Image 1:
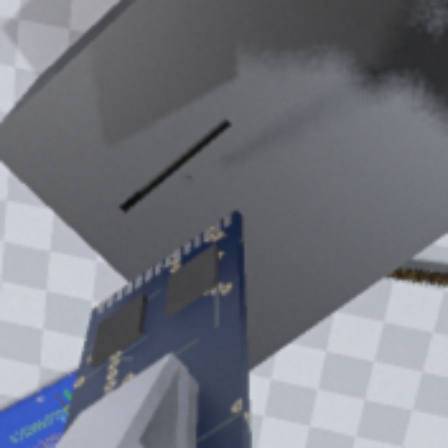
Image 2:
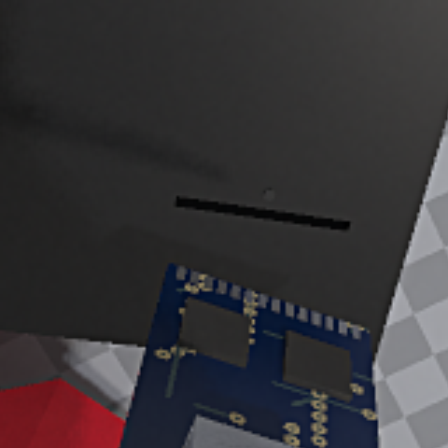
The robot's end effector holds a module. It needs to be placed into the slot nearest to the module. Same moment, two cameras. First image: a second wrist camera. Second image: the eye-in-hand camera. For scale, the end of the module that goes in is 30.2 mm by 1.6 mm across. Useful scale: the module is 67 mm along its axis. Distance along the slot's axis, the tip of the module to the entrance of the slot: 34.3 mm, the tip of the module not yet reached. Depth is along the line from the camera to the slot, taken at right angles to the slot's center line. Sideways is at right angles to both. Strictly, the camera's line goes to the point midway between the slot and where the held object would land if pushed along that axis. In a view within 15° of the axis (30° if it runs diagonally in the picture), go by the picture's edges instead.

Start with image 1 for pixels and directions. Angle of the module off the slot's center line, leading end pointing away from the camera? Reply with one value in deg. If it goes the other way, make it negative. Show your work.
If it were straight, the module would be seen about 35° from end-on
It's seen about 28° from end-on
Its rear end leans 35 - 28 = 7° closer to the camera, so its leading end points farther from the camera
Answer: 7
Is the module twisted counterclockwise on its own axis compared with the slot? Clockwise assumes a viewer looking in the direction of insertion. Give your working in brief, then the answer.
Across its leading end, its midline runs from (95, 311) to (239, 211)
Matched to the slot, that would run from (102, 318) to (232, 204)
So it's rolled about 7° clockwise
Answer: No
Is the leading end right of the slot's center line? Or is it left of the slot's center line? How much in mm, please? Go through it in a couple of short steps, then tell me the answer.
Leading end at (166, 262), slot at (174, 166)
Gap along the axis ≈ 34.3 mm
Pushed straight in, it lands at (202, 167)
Its miss has a component of 26.5 px right
Scale that way ≈ 5.11 px/mm
Offset = 26.5 / 5.11 = 5.2 mm
Answer: Right, 5.2 mm
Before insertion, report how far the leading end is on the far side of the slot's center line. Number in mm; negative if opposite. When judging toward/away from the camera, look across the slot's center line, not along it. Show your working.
Image 1: leading end at (166, 262), slot at (174, 166)
Image 2: leading end at (268, 300), slot at (264, 214)
Let g be the gap along the axis, d the offset away from image 1's camera, and s the offset to the right in image 1
s ≈ 5.2 mm
In image 1 it looks 14.9 mm out along the axis: 0.5 g + 0.87 d - 0.02 s = 14.9
In image 2 it looks -2.3 mm across the axis (right is positive): 1.0 d = -2.3
Solving: g = 34.0 mm, d = -2.3 mm
Answer: -2.3
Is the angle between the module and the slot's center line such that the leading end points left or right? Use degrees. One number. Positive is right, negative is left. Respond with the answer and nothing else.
-7
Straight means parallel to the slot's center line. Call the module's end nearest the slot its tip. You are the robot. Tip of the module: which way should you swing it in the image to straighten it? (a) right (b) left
a
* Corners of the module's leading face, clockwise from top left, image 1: (92, 307), (236, 208), (242, 215), (98, 314)
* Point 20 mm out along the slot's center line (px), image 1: (151, 218)
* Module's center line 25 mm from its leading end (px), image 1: (157, 345)
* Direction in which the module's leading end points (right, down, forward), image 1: [0.00, -0.29, 0.96]
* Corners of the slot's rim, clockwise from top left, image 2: (176, 196), (351, 221), (348, 231), (174, 206)
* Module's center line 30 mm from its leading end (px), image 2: (258, 419)
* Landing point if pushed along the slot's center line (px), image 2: (243, 191)
